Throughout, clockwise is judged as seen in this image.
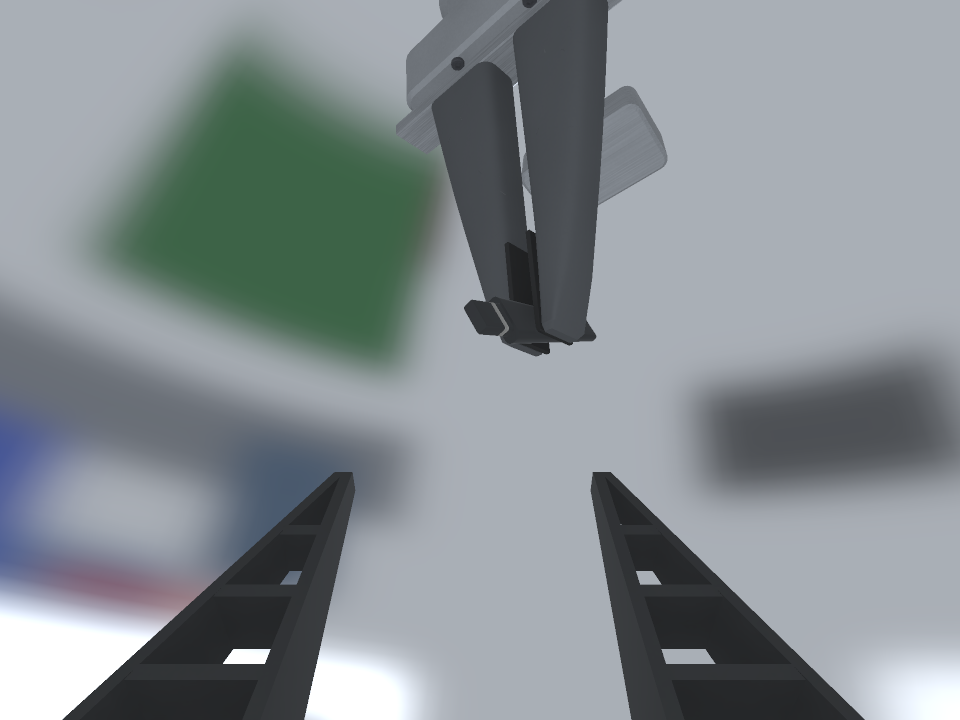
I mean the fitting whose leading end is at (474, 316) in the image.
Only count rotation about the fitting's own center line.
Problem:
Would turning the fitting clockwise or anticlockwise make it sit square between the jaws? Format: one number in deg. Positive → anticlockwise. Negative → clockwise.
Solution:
-18
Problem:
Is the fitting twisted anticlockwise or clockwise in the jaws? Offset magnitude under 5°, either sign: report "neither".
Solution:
anticlockwise
